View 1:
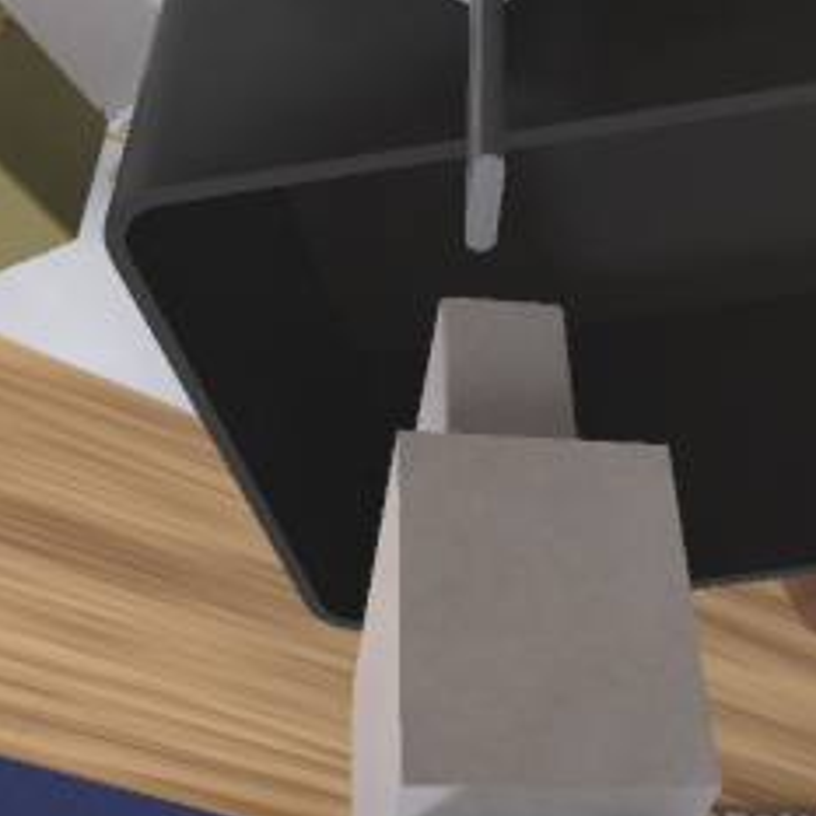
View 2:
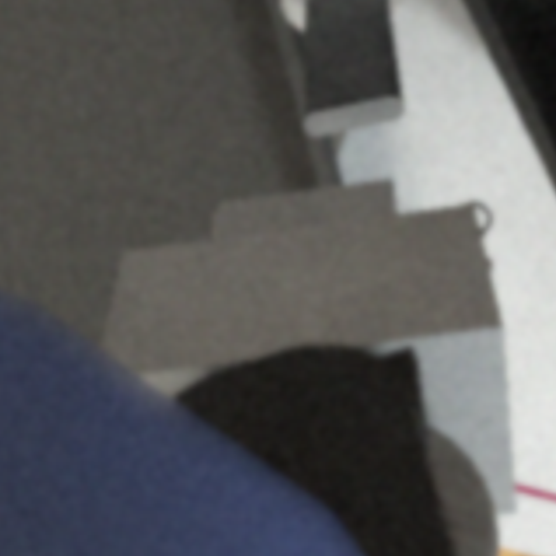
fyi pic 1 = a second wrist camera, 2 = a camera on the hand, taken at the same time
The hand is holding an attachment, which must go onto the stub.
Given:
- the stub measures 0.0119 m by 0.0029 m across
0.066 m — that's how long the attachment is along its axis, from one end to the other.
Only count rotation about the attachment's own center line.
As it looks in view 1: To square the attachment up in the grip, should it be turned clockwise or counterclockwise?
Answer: counterclockwise
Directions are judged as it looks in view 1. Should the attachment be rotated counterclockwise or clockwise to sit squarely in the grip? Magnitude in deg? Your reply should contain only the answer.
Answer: 12° counterclockwise
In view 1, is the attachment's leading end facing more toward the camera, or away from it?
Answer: away
